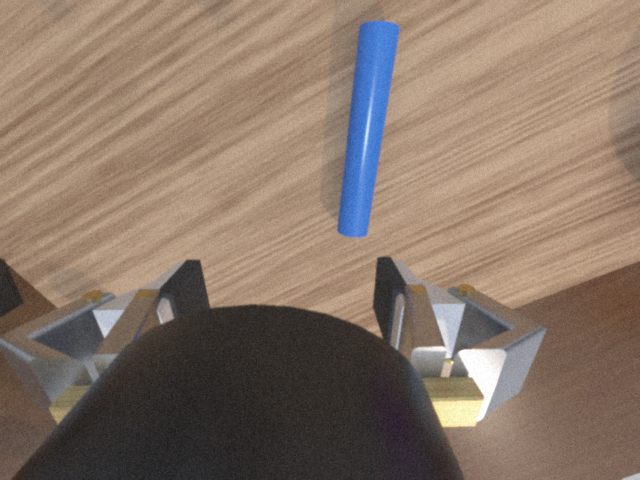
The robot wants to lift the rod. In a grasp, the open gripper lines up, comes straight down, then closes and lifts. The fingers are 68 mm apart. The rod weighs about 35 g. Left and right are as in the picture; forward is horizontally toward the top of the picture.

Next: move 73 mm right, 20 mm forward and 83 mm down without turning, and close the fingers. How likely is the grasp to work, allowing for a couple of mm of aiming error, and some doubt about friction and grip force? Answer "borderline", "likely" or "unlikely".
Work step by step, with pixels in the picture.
Open fingertips: [358, 189] and [459, 188]
Their height above the table: 5 mm
Way in: a finger hits the rod at [357, 213].
Answer: unlikely

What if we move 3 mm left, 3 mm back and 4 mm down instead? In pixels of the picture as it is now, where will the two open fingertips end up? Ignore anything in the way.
[204, 285] and [365, 283]

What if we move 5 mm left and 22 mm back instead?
[204, 328] and [360, 325]
